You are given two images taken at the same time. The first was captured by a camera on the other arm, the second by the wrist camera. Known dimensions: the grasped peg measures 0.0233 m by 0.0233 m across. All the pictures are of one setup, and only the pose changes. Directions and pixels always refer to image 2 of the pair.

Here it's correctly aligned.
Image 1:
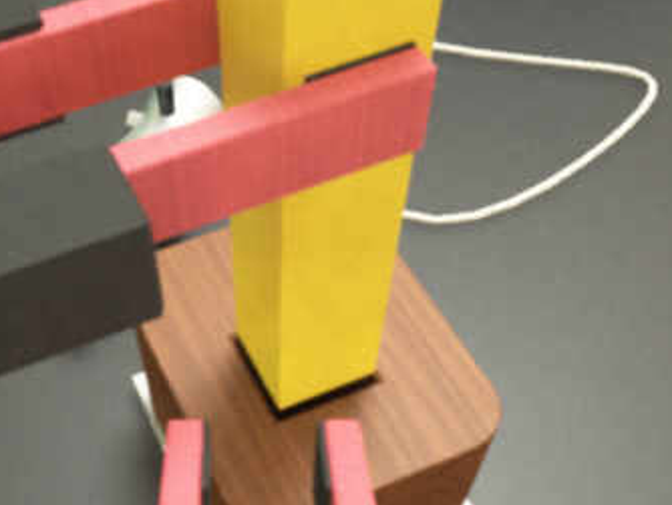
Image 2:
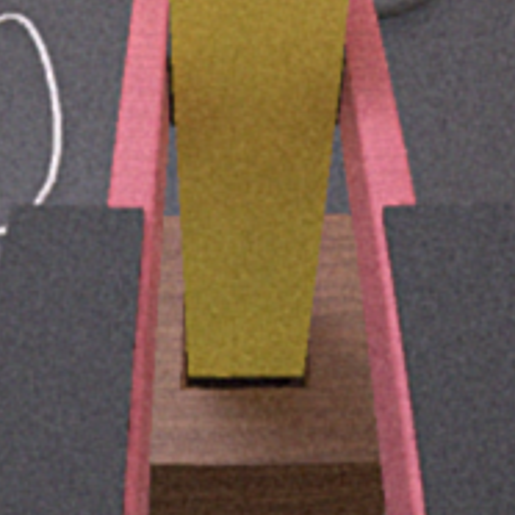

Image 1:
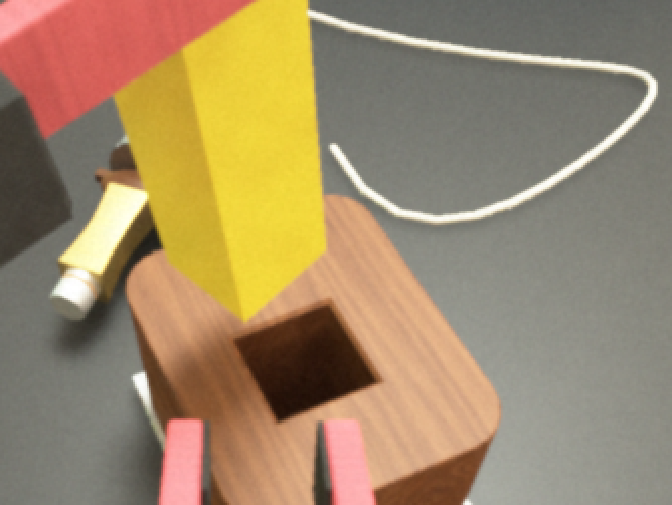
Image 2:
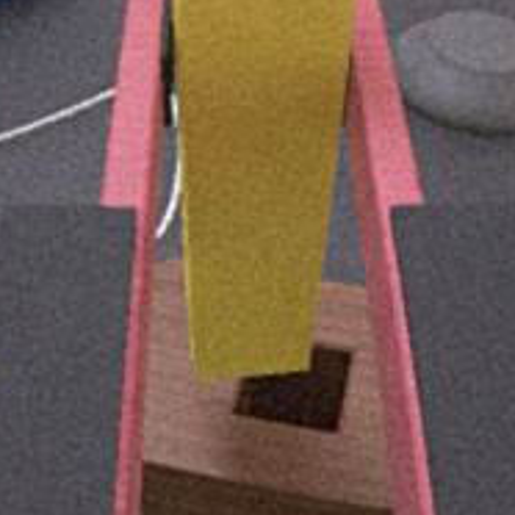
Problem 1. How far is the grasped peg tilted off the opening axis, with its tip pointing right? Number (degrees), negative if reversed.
1

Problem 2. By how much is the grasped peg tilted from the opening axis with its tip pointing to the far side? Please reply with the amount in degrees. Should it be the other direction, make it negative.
7

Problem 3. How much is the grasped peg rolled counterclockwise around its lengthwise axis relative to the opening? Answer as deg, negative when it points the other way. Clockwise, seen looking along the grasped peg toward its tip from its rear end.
20

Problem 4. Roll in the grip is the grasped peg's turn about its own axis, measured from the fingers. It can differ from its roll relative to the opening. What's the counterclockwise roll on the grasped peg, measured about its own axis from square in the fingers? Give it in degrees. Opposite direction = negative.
6
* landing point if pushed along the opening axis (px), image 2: [239, 398]
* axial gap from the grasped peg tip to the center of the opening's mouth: 25.5 mm

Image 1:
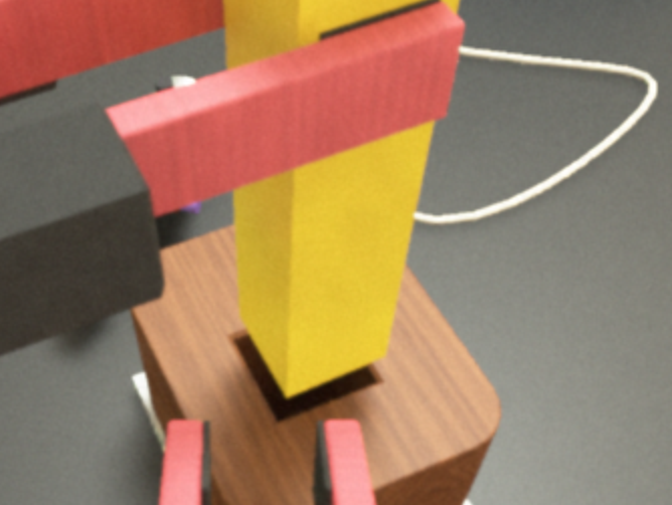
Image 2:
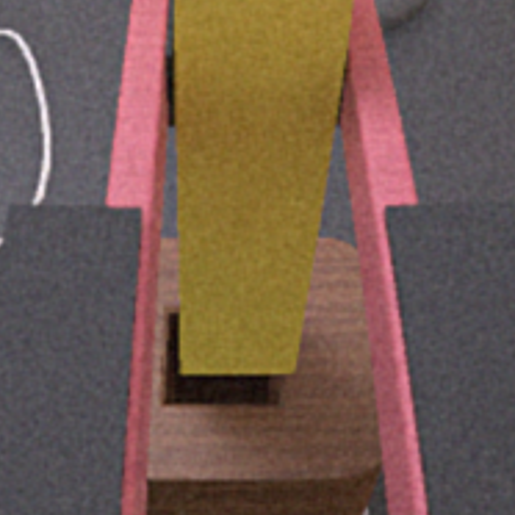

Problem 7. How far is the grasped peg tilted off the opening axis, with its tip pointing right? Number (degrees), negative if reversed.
-1

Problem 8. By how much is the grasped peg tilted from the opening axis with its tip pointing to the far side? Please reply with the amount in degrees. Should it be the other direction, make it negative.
0

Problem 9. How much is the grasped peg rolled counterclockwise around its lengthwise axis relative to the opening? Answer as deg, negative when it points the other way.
1

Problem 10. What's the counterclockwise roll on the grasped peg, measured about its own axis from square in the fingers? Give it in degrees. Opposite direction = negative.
1
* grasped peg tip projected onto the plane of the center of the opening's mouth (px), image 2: [235, 356]
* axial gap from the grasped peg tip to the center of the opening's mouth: 11.2 mm

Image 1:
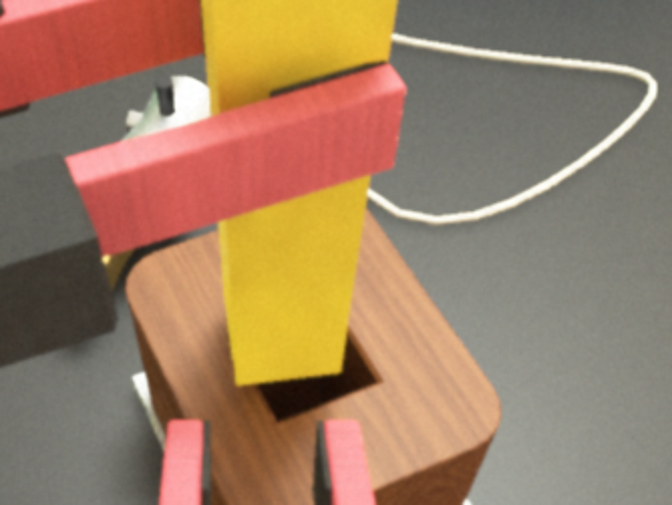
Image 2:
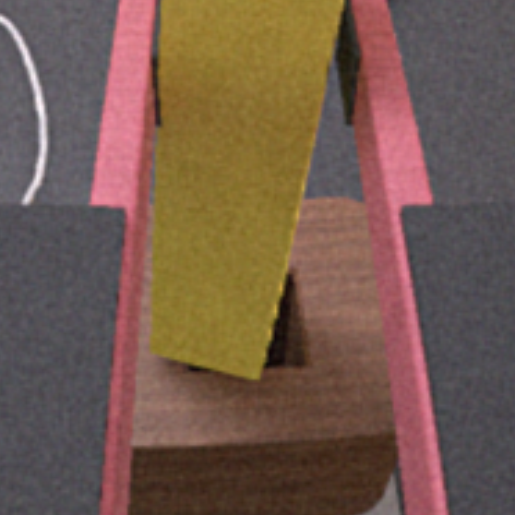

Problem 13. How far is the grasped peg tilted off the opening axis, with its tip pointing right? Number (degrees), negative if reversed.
-4

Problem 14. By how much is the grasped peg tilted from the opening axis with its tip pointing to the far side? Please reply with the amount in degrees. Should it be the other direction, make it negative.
1

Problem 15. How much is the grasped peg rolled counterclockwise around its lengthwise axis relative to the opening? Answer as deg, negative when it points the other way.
-17

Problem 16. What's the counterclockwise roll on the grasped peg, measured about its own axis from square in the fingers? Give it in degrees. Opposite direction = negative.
-14
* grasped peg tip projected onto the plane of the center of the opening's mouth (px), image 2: [217, 331]
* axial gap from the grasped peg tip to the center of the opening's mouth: 2.6 mm

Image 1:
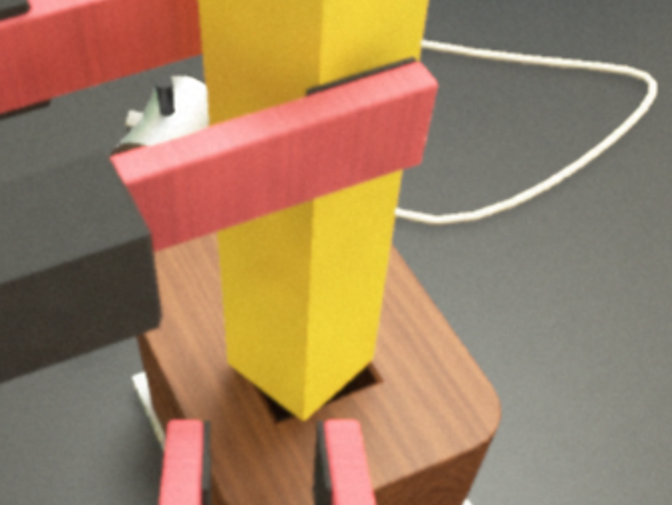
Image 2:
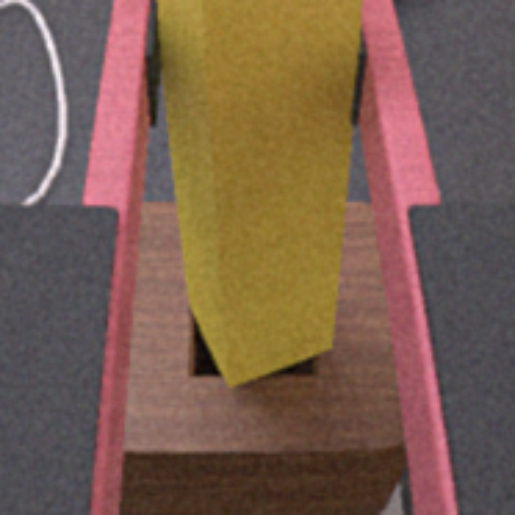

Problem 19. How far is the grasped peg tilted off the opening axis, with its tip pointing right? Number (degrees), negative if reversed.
2

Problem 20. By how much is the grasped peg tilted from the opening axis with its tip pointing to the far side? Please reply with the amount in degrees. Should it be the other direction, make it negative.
-1

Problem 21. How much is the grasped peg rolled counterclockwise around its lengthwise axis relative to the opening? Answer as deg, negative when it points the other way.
22

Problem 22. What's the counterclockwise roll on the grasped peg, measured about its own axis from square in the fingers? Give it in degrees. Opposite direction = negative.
22
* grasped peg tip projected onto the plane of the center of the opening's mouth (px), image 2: [258, 330]
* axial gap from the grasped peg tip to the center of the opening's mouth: 0.7 mm

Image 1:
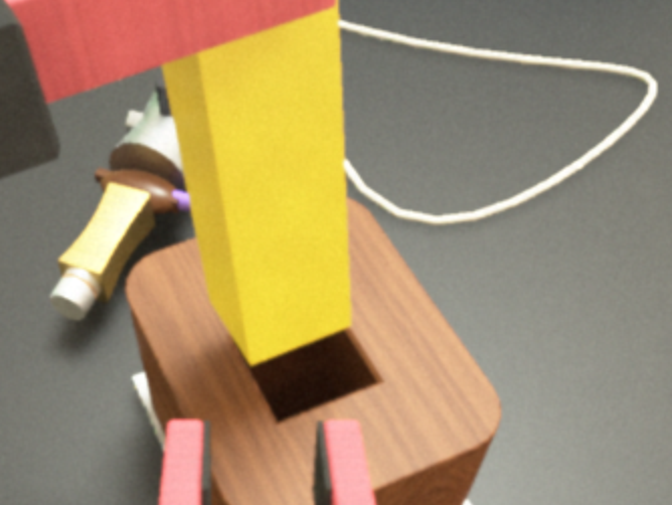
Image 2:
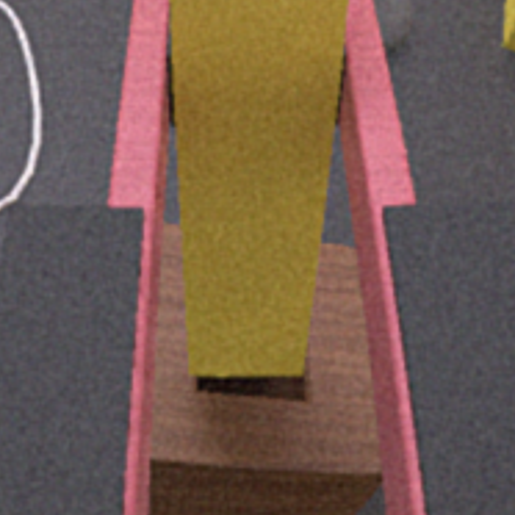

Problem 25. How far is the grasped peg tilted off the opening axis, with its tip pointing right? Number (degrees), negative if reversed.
11

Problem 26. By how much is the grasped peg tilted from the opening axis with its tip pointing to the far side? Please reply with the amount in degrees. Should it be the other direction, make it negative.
5

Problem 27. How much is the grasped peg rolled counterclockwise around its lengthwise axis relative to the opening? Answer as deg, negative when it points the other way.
0

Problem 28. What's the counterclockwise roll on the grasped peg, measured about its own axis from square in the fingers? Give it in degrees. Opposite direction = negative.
0
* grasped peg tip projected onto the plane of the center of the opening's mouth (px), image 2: [232, 361]
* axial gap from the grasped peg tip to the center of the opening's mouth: 12.5 mm
